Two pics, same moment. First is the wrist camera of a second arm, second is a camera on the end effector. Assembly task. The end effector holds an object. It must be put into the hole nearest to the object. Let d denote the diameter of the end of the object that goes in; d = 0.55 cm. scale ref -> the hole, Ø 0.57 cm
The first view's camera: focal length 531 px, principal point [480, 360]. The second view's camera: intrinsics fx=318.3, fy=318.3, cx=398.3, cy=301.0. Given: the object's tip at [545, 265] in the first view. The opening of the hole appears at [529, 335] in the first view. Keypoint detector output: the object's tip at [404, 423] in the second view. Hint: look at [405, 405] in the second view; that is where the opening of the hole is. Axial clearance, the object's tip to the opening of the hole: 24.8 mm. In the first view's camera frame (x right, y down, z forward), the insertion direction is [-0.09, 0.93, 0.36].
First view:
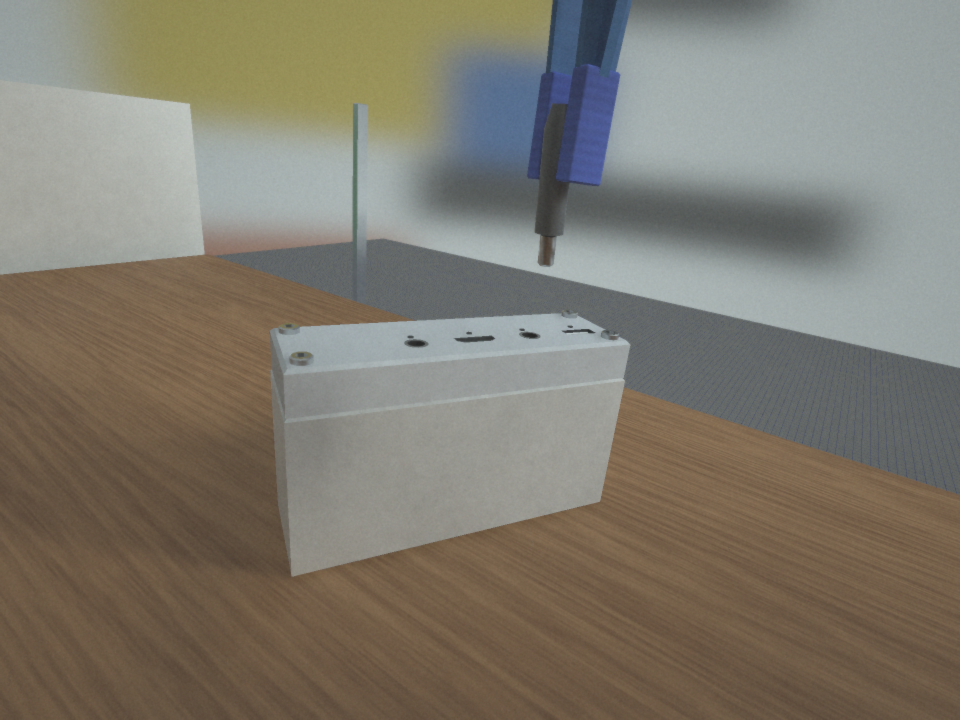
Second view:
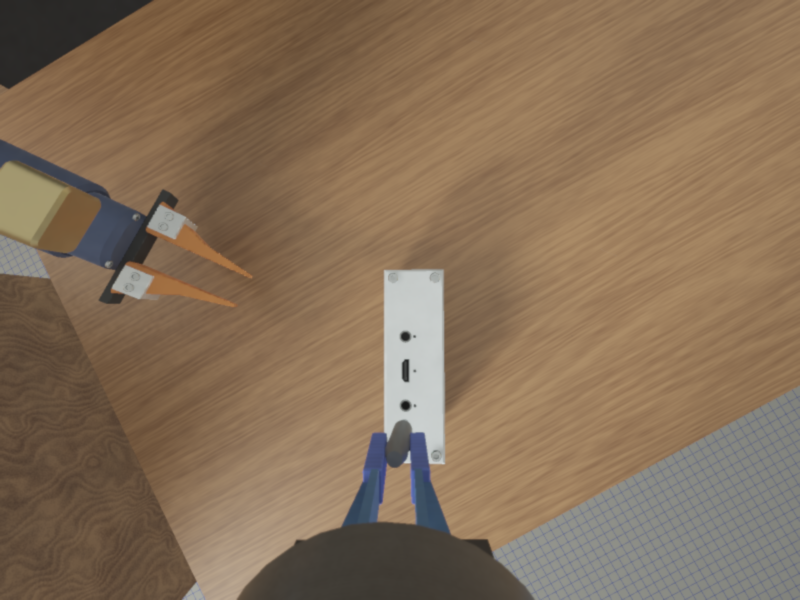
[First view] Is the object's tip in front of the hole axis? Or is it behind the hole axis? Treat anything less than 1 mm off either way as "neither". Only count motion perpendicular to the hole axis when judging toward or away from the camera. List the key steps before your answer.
The first view: tip at [545, 265], hole at [529, 335]
The second view: tip at [404, 423], hole at [405, 405]
Let g be the gap along the axis, d the offset away from the first view's camera, and s the offset to the right in the first view
s ≈ 2.1 mm
In the first view it looks 24.1 mm out along the axis: 0.95 g + 0.31 d = 24.1
In the second view it looks 0.6 mm across the axis (right is positive): 0.9 d - 0.43 s = 0.6
Solving: g = 24.8 mm, d = 1.7 mm
=> Behind
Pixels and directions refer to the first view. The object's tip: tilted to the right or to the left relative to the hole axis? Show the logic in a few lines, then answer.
Tip at [545, 265]
30 mm back along its center line: [555, 172]
If it were straight, that would be at [558, 172]
The difference has a component of 2.7 px to the left
At about 3.16 px/mm, that's 2.7 / 3.16 = 0.9 mm
Its rear end leans asin(0.9 / 30) = 2° that way, so its tip points to the right
=> Right
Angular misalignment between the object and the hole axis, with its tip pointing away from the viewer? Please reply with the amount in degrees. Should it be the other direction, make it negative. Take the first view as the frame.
4
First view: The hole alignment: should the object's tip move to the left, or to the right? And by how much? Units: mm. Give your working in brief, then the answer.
Tip at [545, 265], hole at [529, 335]
Gap along the axis ≈ 24.8 mm
Pushed straight in, it lands at [536, 334]
Its miss has a component of 6.0 px to the right
Scale that way ≈ 2.83 px/mm
Offset = 6.0 / 2.83 = 2.1 mm
=> 2.1 mm left
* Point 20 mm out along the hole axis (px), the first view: [537, 279]
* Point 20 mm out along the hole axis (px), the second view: [404, 415]
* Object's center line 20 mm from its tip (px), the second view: [401, 435]
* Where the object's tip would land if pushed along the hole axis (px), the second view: [406, 410]
